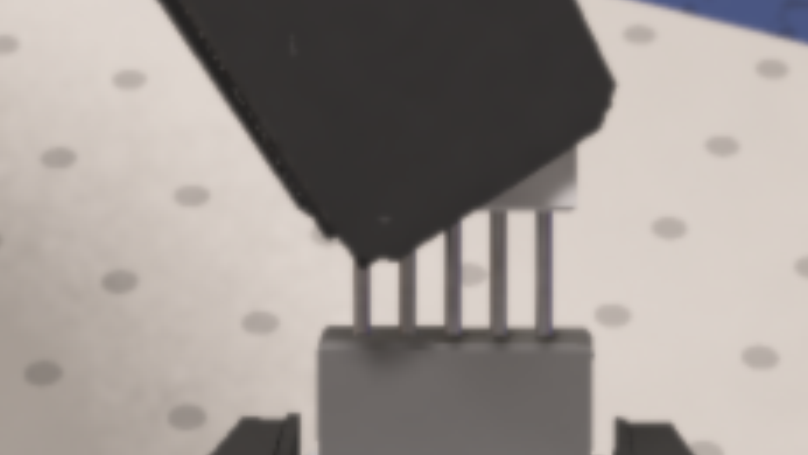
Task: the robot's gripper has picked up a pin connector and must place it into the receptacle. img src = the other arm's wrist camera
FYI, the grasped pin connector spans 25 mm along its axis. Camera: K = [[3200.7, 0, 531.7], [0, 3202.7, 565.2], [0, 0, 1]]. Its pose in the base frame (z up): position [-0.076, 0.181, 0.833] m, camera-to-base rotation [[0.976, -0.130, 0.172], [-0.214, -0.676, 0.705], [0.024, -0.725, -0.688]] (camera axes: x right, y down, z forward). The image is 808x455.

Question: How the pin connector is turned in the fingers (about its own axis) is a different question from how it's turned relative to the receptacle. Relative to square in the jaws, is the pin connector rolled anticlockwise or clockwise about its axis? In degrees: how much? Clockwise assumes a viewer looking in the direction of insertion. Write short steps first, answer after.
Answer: Across its leading end, its midline runs from (353, 333) to (552, 333)
Square in the fingers, that would run from (356, 335) to (547, 330)
So it's rolled about 16° clockwise
So: 16° clockwise

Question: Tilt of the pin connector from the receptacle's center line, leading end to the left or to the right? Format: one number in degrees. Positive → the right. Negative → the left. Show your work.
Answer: Leading end at (453, 333)
10 mm back along its center line: (453, 153)
If it were straight, that would be at (454, 154)
The difference has a component of 1.3 px to the left
At about 18.09 px/mm, that's 1.3 / 18.09 = 0.1 mm
Its back end leans asin(0.1 / 10) = 1° that way, so its leading end points to the right
So: 1

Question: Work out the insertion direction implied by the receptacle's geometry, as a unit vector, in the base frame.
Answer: [-0.09, -0.46, -0.88]

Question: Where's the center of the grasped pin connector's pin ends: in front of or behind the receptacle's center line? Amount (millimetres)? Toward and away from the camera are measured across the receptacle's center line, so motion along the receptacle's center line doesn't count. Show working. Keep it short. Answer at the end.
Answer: Leading end at (453, 333), receptacle at (456, 334)
Gap along the axis ≈ 0.7 mm
Pushed straight in, it lands at (452, 344)
Its miss has a component of 10.5 px toward the viewer
Scale that way ≈ 3.55 px/mm
Offset = 10.5 / 3.55 = 3.0 mm
So: 3.0 mm in front

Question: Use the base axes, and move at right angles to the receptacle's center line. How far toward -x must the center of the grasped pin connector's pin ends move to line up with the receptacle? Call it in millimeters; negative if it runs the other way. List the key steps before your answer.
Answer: Move to the right ≈ 0.2 mm, along [0.98, -0.20, 0.00]
Move away from the viewer ≈ 2.9 mm, along [0.18, 0.87, -0.47]
x: 0.2 × 0.98 + 2.9 × 0.18 = 0.7 mm
So: -0.7

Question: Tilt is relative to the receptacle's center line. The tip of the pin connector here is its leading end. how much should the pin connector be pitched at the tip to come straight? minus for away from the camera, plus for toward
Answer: -6°

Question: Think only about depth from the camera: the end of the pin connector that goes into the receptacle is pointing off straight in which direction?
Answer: Toward the camera

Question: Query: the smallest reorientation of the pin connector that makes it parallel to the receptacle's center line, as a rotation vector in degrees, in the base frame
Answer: [6, -1, 0]

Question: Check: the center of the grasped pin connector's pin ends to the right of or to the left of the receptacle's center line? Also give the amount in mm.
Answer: 0.2 mm left

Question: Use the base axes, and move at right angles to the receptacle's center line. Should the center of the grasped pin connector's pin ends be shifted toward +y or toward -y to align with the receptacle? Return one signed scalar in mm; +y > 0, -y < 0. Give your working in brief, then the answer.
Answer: Move to the right ≈ 0.2 mm, along [0.98, -0.20, 0.00]
Move away from the viewer ≈ 2.9 mm, along [0.18, 0.87, -0.47]
y: 0.2 × -0.2 + 2.9 × 0.87 = 2.5 mm
So: 2.5
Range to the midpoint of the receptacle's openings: 18.3 cm
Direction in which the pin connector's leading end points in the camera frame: [0.00, 0.99, 0.17]
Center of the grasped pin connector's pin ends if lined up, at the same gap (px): (456, 322)
